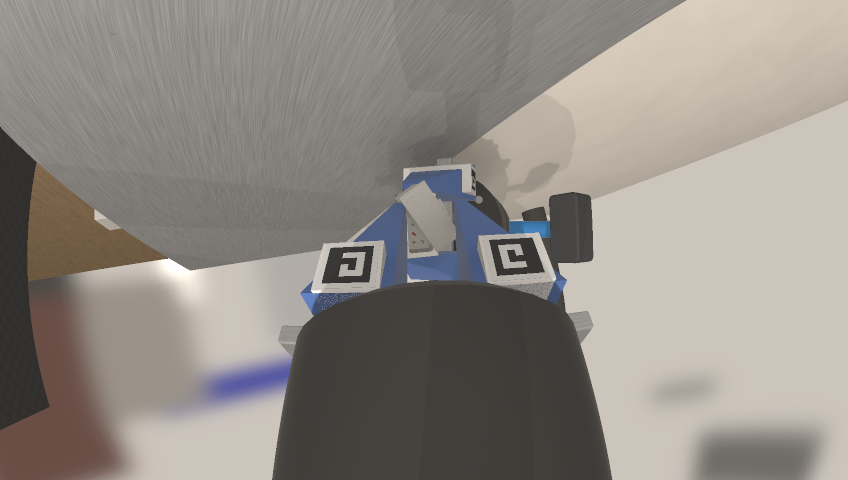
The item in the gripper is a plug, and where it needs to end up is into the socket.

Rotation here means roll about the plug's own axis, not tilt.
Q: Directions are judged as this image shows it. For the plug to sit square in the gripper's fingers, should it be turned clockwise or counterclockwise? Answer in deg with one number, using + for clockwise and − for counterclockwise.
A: 32
